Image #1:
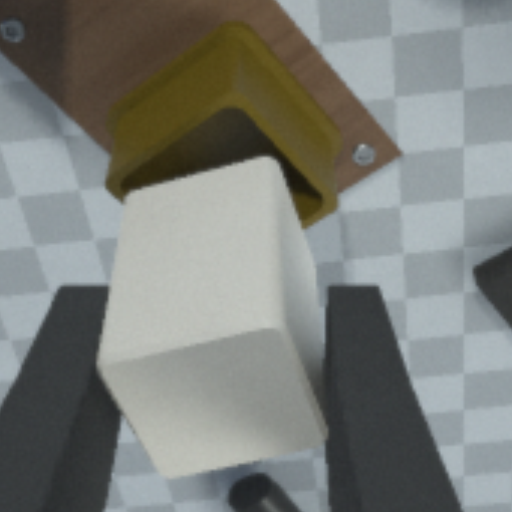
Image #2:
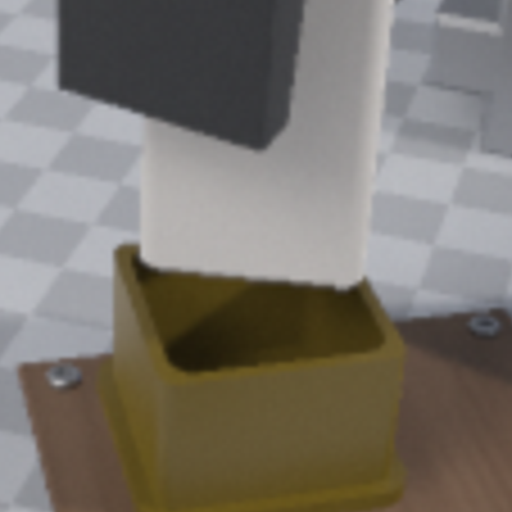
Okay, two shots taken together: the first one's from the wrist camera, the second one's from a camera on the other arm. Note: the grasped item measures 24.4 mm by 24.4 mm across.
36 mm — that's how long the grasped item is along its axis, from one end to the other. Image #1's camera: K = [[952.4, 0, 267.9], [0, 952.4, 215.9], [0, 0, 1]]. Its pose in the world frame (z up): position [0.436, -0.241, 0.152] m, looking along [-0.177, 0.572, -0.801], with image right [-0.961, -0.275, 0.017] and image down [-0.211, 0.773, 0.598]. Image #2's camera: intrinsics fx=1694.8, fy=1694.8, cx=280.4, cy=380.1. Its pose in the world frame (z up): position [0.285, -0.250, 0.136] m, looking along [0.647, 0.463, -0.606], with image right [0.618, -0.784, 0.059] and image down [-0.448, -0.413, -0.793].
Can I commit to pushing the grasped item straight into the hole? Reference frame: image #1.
Not yet. Turn the grasped item 21° counterclockwise, as seen from its rear end. Then push it straight in.

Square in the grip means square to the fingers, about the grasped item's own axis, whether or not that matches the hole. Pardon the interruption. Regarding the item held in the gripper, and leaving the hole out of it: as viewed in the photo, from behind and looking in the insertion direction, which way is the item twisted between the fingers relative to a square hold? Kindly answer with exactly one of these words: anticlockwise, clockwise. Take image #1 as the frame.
anticlockwise

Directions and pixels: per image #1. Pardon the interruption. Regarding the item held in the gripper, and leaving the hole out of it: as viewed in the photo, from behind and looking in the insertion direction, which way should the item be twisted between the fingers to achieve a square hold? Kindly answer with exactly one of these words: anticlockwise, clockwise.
clockwise

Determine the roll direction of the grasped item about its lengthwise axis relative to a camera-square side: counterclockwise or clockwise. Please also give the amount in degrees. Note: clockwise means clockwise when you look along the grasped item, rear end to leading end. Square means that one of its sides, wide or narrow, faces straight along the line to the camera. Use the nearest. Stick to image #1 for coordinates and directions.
20° counterclockwise
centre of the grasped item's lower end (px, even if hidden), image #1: (222, 232)
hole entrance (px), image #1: (223, 194)
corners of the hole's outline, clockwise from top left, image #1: (113, 184), (234, 99), (330, 204), (213, 277)
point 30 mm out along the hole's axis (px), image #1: (218, 318)
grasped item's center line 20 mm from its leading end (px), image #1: (219, 320)
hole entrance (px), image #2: (255, 298)
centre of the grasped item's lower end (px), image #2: (260, 222)
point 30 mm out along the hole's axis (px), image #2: (269, 66)
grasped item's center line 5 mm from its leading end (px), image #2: (263, 184)
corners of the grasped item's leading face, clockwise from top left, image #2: (175, 162), (366, 181), (354, 288), (146, 267)
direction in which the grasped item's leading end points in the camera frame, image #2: [-0.06, 0.79, 0.61]
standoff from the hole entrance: 10.7 mm
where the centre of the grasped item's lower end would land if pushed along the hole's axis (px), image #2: (256, 299)
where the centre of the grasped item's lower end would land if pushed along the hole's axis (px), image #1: (224, 193)
